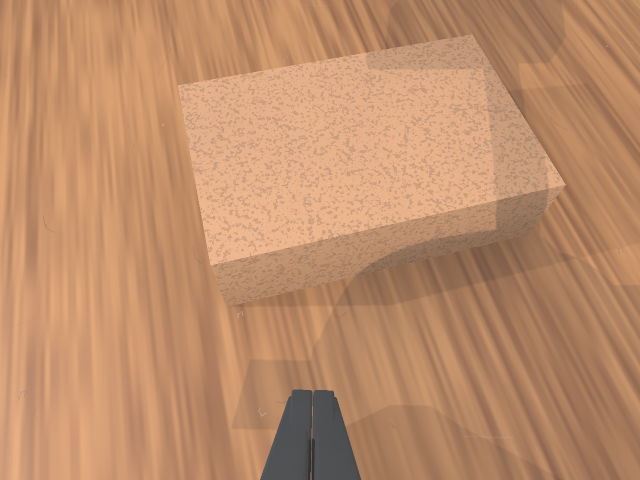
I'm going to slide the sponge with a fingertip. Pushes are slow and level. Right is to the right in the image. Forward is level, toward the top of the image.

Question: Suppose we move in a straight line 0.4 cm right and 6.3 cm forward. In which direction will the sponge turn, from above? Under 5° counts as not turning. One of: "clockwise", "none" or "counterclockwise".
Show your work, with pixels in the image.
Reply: The push goes from [312, 420] to [325, 223].
In the image, it goes mostly up.
The center of mass is at [357, 161]. Projected to the push's height, it's at [355, 173].
The push's line passes left of the center of mass.
Pushing up, left of the center of mass, turns it clockwise.
Answer: clockwise

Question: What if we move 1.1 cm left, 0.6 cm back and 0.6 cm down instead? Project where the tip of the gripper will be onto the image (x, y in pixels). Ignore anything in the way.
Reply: [271, 446]
